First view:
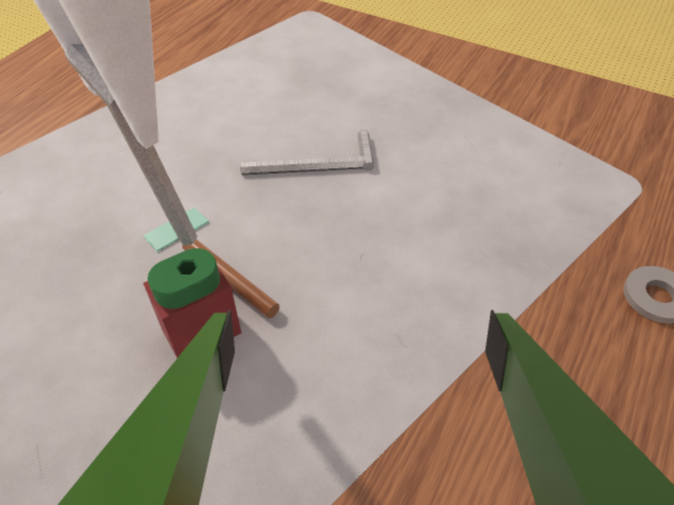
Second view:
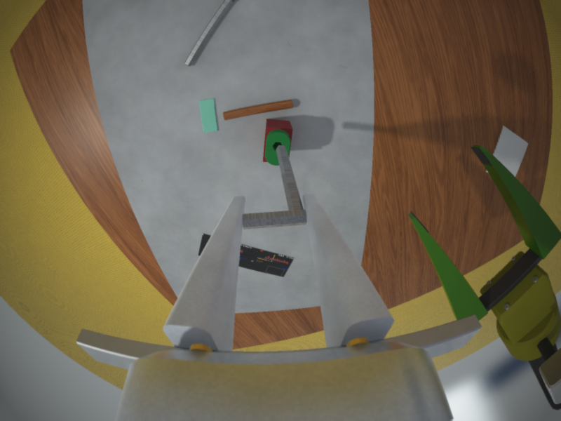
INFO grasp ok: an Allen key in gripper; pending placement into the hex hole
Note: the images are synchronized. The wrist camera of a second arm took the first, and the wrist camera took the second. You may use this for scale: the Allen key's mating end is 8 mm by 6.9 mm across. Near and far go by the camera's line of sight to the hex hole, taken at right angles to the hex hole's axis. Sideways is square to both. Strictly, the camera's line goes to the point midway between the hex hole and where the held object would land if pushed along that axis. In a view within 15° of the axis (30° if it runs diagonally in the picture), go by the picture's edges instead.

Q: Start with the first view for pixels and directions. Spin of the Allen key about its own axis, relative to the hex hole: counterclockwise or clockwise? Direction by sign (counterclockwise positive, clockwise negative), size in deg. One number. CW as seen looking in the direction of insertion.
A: +7

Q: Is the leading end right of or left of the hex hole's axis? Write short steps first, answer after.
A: Leading end at (188,238), hex hole at (187,267)
Gap along the axis ≈ 18.3 mm
Pushed straight in, it lands at (196,266)
Its miss has a component of 9.1 px right
Scale that way ≈ 2.32 px/mm
Offset = 9.1 / 2.32 = 3.9 mm
So: right

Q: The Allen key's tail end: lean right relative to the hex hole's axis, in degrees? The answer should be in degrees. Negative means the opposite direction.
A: -7

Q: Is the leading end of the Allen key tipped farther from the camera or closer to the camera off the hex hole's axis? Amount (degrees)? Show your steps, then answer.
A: Leading end at (188,238)
50 mm back along its center line: (148,160)
If it were straight, that would be at (161,146)
The difference has a component of 9.7 px closer to the camera
At about 1.79 px/mm, that's 9.7 / 1.79 = 5.4 mm
Its tail end leans asin(5.4 / 50) = 6° that way, so its leading end points farther from the camera
So: farther, 6°
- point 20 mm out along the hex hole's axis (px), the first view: (178,237)
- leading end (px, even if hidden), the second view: (281,148)
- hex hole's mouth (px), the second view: (277,146)
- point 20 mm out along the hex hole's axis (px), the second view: (278,153)
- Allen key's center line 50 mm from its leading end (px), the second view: (290,184)
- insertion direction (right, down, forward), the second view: [-0.04, -0.53, 0.85]
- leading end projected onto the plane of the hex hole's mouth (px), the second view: (280,142)

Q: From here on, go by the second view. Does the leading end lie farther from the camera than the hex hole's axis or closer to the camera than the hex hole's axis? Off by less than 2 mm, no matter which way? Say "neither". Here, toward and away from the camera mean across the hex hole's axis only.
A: closer

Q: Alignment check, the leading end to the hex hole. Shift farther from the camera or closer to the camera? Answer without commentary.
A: farther
